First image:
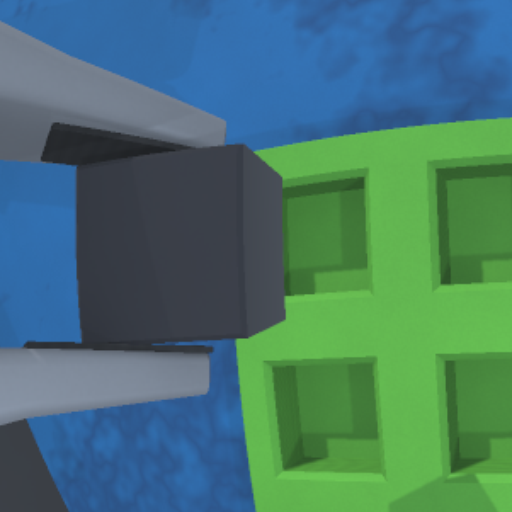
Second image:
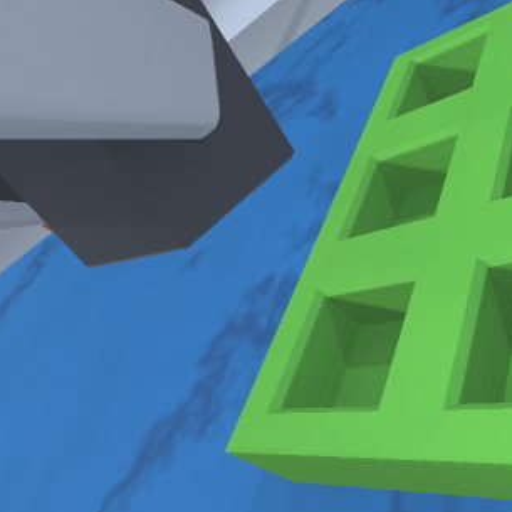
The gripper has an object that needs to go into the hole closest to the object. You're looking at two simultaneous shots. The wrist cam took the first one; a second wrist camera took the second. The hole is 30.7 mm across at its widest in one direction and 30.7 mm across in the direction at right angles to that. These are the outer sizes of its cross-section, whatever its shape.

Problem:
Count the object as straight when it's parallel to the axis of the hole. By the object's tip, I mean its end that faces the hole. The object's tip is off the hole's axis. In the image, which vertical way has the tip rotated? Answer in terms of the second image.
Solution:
Down
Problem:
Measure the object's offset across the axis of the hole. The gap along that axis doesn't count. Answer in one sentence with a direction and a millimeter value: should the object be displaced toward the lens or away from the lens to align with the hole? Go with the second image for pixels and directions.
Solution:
It should be displaced 6.3 mm away from the lens.
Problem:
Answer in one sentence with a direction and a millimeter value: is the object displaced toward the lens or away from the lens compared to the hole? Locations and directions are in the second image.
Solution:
It is displaced 6.3 mm toward the lens.
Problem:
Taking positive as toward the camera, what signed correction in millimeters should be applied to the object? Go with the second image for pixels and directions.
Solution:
-6.3 mm
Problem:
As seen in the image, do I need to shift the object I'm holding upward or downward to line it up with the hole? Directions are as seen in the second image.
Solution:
downward
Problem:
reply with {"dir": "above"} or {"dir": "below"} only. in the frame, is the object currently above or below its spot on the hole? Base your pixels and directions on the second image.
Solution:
{"dir": "above"}
